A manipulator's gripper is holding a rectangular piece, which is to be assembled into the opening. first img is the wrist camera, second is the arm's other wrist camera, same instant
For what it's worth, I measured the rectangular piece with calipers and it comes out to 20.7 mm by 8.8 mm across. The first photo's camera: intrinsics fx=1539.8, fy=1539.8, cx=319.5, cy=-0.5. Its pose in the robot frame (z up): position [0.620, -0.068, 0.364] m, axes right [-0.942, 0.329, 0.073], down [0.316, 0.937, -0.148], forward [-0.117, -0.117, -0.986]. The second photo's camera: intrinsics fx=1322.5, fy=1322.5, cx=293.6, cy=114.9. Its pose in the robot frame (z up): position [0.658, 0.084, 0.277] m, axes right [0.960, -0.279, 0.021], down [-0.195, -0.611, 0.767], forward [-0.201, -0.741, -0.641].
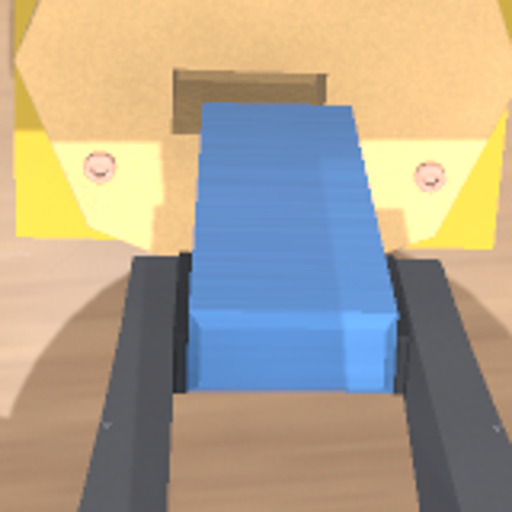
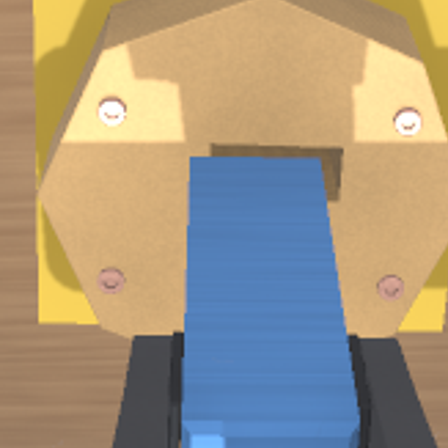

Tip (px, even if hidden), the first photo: (276, 131)
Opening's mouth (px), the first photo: (249, 104)
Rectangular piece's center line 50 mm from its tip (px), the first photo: (287, 286)
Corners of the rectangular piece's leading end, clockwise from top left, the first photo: (211, 108), (342, 110), (340, 153), (210, 151)
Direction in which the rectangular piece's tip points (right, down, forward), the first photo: [-0.05, -0.26, 0.97]
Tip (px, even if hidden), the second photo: (253, 177)
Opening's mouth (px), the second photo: (275, 173)
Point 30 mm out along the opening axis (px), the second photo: (284, 263)
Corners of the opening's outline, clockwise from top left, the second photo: (210, 143), (343, 147), (338, 201), (208, 198)
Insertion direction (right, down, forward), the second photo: [-0.05, -0.40, 0.92]
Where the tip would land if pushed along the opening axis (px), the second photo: (253, 163)
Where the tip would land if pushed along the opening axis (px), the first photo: (275, 116)

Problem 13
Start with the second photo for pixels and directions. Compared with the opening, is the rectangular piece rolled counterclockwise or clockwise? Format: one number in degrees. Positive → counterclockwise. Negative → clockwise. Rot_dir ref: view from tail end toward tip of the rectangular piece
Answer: 1

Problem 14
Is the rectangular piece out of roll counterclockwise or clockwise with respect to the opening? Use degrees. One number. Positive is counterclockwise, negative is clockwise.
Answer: 1

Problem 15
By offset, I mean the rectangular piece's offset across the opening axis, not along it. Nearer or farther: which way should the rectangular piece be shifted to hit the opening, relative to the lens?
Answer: Farther

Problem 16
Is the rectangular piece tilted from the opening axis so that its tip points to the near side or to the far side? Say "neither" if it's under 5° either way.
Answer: neither

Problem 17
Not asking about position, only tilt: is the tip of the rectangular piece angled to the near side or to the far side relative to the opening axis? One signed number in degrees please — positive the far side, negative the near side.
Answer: -3

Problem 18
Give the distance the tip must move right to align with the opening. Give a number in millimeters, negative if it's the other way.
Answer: 3.6
